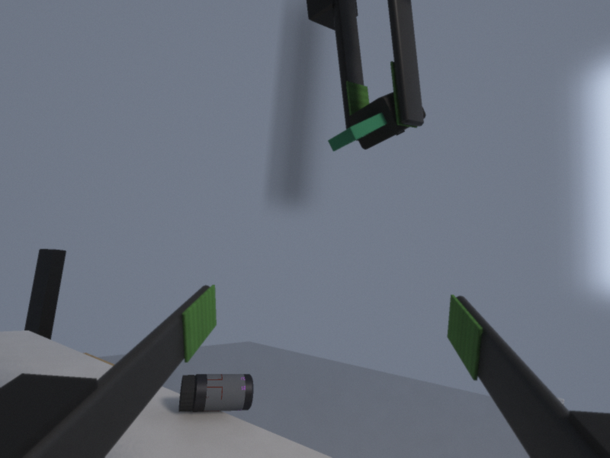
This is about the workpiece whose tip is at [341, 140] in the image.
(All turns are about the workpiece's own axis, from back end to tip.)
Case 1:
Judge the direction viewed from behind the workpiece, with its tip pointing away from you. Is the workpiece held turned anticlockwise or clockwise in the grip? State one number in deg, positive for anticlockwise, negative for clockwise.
-10
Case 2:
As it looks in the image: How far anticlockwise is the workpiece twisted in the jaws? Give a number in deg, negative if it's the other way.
10
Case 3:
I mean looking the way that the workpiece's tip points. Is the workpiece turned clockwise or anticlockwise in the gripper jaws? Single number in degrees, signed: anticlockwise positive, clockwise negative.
-10
